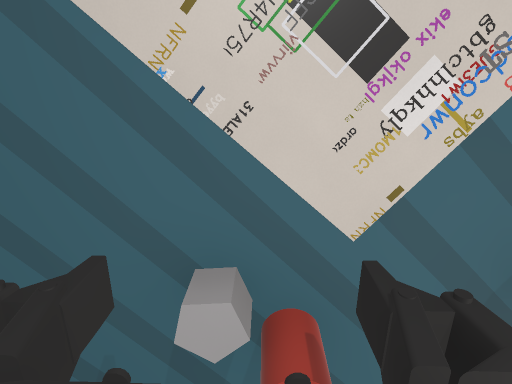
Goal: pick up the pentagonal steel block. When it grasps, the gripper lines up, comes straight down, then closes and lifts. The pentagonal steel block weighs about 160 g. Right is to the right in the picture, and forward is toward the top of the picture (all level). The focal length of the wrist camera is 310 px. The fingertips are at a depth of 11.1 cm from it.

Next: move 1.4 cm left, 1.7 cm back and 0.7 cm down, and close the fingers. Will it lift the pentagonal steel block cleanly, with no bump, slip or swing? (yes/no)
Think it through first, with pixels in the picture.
Open fingertips: (91, 309) and (314, 314)
Their height above the table: 3.4 cm
Way in: clear.
Between the pads: nothing. They close 0.7 cm short of it.
Answer: no
